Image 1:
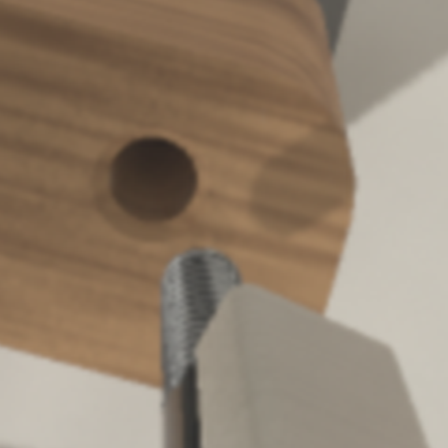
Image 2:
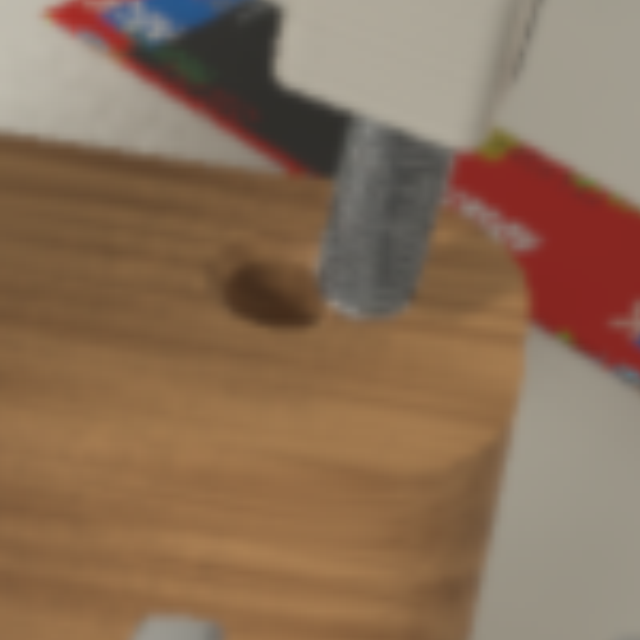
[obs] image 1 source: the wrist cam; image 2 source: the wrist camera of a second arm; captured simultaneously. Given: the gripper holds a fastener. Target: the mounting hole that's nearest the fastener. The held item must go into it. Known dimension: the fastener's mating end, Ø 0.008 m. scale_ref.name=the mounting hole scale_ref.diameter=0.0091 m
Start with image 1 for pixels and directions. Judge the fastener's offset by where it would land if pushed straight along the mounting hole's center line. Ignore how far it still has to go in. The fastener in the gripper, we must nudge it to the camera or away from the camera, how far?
To the camera, 6.9 mm.
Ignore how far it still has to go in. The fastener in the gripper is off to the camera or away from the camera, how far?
Away from the camera, 6.9 mm.
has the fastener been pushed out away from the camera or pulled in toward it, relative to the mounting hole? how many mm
pushed out away from the camera, 6.9 mm
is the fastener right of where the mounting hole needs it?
yes
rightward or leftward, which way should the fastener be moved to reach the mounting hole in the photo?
leftward
